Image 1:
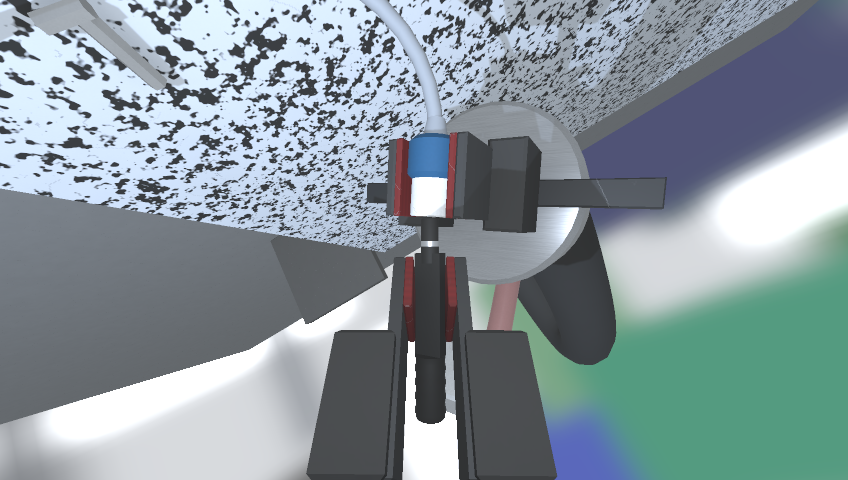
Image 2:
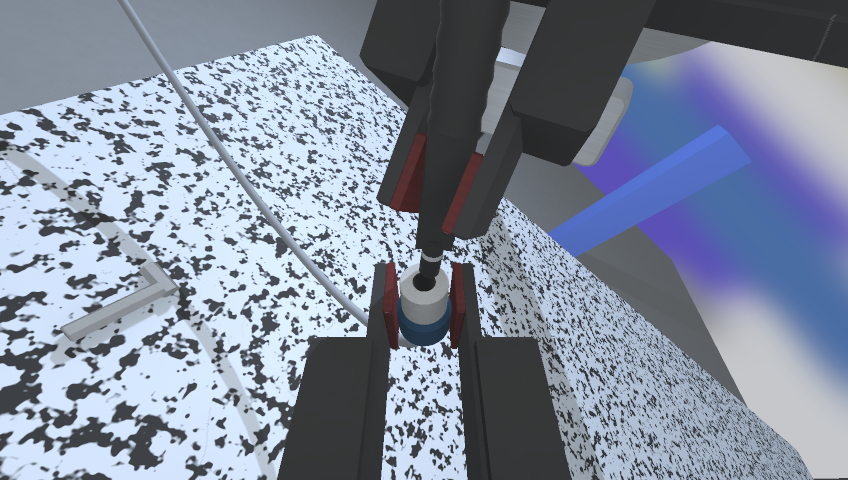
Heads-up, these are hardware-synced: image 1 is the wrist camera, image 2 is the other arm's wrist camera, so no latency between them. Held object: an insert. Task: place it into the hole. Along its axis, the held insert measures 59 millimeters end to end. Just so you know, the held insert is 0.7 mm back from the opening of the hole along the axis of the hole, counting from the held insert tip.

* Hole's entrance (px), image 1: (430, 216)
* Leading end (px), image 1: (429, 219)
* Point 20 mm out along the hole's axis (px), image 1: (427, 279)
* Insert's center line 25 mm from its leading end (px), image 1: (430, 302)
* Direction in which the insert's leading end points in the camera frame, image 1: [0.00, -1.00, 0.03]
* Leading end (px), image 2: (429, 270)
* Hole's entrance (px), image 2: (424, 281)
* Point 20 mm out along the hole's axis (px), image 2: (424, 228)
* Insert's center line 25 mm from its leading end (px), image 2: (442, 195)
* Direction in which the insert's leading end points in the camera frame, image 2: [-0.10, 0.69, 0.71]
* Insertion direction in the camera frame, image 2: [0.00, 0.66, 0.75]
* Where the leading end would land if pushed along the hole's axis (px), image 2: (429, 272)
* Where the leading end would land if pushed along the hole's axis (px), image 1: (429, 216)

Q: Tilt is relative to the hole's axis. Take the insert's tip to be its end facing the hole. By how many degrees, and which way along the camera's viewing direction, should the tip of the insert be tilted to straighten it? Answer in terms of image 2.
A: 3° away from the camera

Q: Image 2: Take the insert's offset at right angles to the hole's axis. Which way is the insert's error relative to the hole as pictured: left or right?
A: Right

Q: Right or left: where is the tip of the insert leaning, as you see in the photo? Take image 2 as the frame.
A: left

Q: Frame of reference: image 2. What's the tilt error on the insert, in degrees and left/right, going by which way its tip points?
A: 5° left

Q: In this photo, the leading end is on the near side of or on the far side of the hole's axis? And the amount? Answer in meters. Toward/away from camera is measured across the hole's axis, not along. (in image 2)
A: 0.0030 m to the far side

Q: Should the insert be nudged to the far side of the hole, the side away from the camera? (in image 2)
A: No

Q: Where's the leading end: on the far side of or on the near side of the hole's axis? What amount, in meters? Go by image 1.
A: 0.0033 m to the near side
